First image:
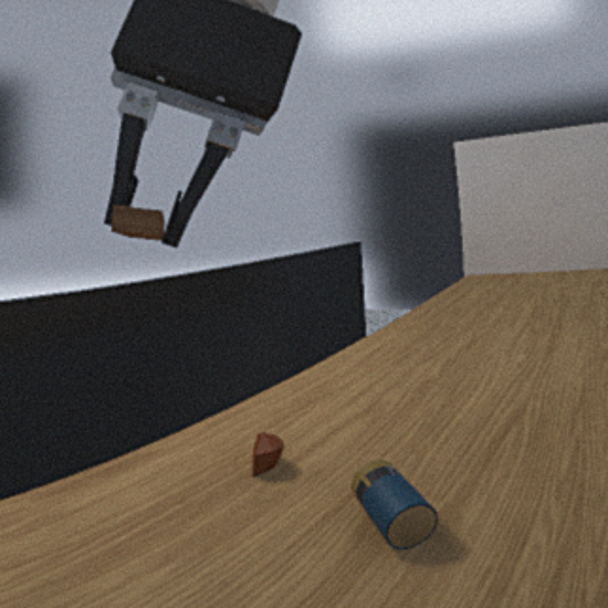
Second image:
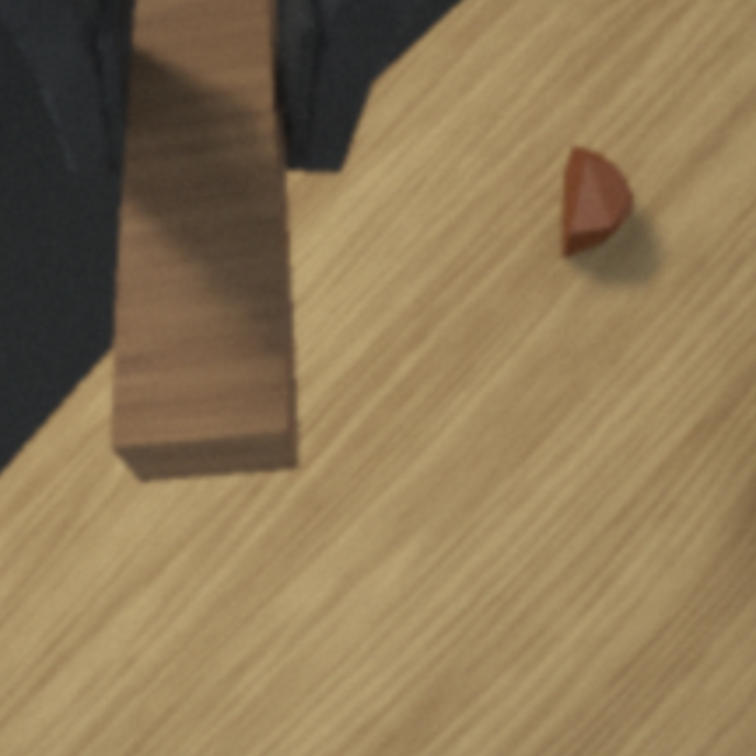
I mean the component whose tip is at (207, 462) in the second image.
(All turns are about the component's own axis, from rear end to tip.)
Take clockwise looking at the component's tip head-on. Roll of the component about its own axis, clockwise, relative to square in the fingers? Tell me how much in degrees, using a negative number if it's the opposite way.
-12
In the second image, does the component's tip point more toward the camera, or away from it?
toward
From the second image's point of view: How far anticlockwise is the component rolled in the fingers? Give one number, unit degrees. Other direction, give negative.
+12
